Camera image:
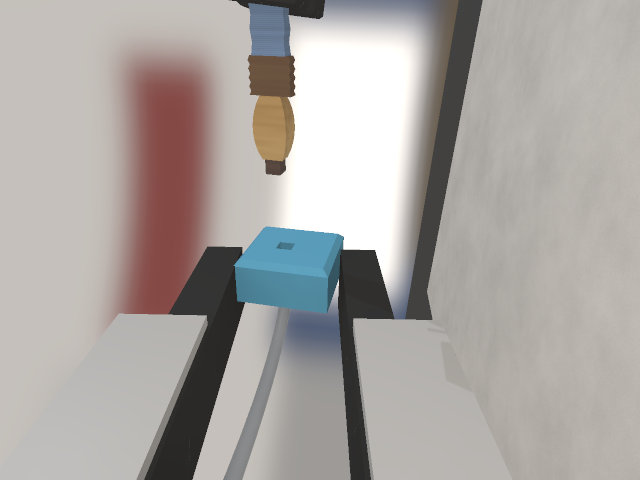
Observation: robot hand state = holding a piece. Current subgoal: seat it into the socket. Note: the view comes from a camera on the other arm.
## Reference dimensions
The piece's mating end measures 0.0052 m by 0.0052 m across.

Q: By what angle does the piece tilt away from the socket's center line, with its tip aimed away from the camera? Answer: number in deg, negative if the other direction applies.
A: 1
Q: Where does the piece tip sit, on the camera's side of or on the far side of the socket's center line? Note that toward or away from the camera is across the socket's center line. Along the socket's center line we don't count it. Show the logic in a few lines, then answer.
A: Tip at (275, 172), socket at (285, 245)
Gap along the axis ≈ 26.0 mm
Pushed straight in, it lands at (278, 241)
Its miss has a component of 4.1 px away from the camera
Scale that way ≈ 1.23 px/mm
Offset = 4.1 / 1.23 = 3.3 mm
Final answer: far side
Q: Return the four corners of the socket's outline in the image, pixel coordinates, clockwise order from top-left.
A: (280, 241), (294, 243), (290, 249), (276, 248)
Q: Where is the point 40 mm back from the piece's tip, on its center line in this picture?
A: (270, 41)
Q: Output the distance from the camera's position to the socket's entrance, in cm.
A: 15.7 cm
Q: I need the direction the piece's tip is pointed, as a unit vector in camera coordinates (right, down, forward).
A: [-0.01, 0.88, 0.48]
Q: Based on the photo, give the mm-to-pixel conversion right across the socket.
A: 2.8
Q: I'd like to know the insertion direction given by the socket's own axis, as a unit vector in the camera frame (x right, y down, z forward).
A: [-0.01, 0.89, 0.46]
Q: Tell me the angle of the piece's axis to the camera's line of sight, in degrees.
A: 72 degrees
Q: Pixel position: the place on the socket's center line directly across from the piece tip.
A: (283, 175)
